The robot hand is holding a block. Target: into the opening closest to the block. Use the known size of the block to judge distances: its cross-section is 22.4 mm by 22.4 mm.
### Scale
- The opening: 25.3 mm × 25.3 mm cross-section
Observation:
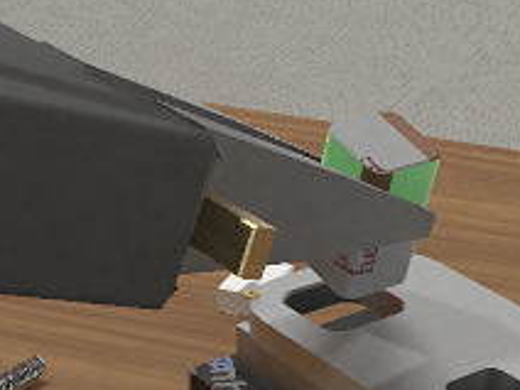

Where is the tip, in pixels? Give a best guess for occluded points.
(352, 266)
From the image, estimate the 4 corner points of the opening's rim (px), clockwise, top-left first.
(275, 296), (351, 272), (411, 307), (334, 333)
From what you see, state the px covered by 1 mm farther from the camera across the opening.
1.7
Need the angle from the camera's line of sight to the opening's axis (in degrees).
63.3
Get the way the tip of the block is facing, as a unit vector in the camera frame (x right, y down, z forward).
[-0.22, 0.82, 0.53]
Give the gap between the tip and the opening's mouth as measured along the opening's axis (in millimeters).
9.4
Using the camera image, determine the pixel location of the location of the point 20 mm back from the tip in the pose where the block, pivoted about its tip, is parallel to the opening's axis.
(354, 196)
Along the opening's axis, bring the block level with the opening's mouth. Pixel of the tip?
(351, 299)
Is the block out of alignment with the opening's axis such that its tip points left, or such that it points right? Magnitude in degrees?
10.1° left
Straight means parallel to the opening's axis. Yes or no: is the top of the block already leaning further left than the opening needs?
no
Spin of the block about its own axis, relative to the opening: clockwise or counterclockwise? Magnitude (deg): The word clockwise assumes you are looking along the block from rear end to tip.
0.0°
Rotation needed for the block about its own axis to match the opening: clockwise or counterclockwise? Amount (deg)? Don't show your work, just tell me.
0.0°
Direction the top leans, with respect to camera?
Toward the camera.
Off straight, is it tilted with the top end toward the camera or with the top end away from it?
Top toward
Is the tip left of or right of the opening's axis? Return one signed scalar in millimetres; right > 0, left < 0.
2.1
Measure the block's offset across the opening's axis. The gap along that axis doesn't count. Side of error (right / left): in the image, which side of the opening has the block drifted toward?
Right
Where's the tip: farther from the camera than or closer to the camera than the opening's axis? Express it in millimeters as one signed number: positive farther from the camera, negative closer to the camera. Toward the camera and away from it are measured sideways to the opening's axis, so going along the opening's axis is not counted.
1.5
